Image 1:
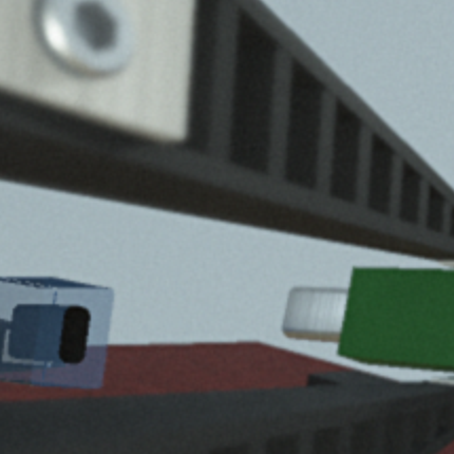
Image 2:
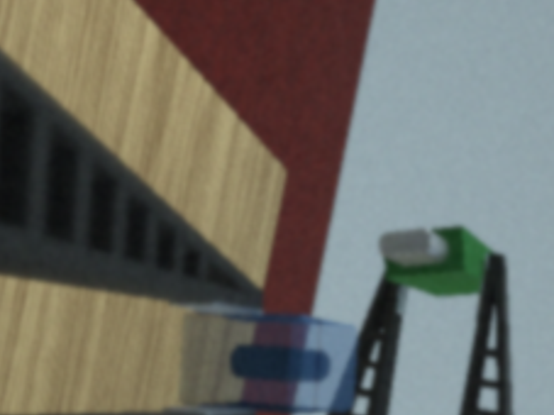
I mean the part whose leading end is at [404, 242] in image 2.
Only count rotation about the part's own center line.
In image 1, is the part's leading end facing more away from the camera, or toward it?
Away

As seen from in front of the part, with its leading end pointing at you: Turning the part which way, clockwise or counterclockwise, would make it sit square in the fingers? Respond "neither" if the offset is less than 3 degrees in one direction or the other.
Clockwise
